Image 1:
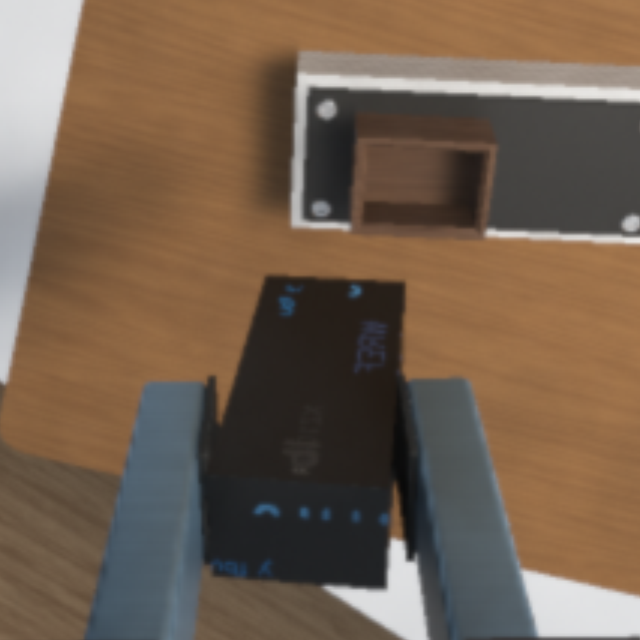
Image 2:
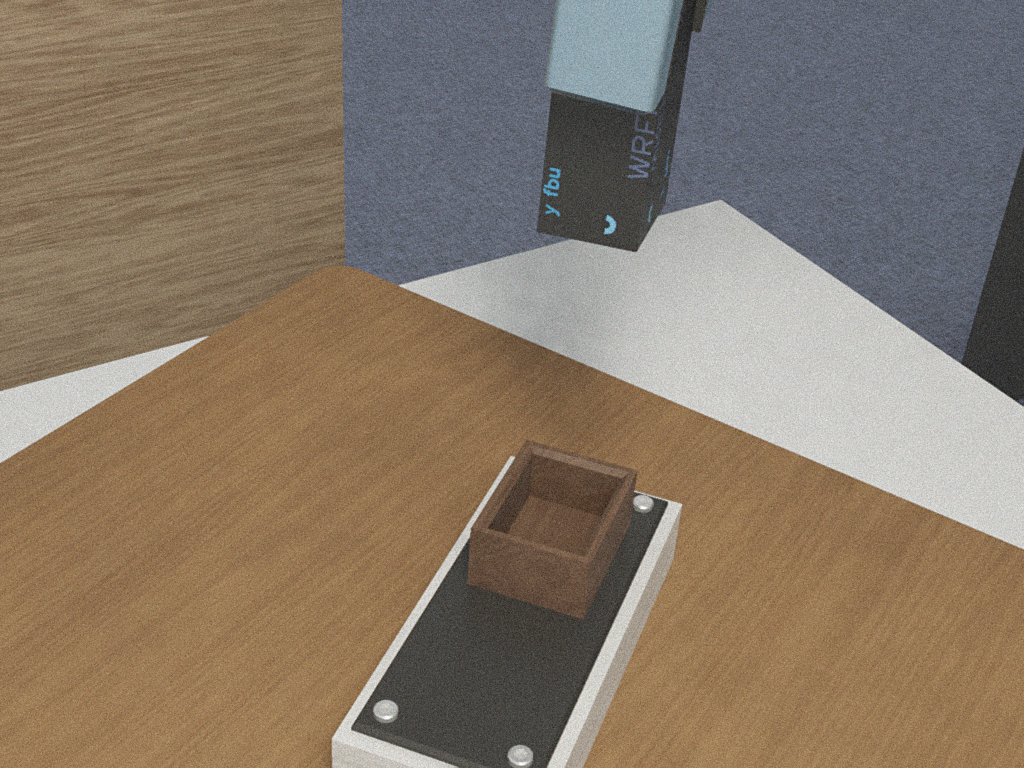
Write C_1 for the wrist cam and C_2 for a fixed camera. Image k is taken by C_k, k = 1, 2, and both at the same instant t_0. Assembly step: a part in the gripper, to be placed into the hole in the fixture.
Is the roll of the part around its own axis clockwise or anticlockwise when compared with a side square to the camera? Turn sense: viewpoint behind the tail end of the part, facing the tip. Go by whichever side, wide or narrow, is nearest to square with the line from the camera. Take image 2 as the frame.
clockwise
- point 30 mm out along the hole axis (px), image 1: (431, 244)
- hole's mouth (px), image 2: (556, 498)
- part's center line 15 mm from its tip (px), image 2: (611, 154)
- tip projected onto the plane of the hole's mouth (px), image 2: (579, 440)
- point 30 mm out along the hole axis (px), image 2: (566, 395)
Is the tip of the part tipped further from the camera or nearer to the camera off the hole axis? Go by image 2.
nearer
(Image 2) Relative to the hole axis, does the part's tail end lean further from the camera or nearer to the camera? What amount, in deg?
6° further
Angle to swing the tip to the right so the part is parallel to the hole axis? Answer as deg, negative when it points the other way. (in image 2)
1
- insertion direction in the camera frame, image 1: [0.03, -0.44, 0.90]
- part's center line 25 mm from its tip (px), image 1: (323, 390)
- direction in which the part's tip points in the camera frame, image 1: [0.13, -0.44, 0.89]
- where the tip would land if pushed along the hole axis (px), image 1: (334, 193)
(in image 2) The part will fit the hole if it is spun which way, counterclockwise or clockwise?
clockwise
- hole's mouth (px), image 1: (422, 190)
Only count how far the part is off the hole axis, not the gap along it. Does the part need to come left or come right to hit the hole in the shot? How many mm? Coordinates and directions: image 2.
Left, 4 mm
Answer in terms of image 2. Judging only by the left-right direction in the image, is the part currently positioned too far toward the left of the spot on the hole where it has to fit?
No
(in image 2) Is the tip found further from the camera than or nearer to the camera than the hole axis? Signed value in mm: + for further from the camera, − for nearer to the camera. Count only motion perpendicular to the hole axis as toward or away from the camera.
23
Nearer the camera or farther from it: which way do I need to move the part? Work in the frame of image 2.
Nearer the camera.
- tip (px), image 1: (335, 322)
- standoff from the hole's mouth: 63 mm
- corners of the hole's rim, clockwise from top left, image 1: (367, 148), (484, 153), (475, 230), (362, 225)
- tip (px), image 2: (603, 217)
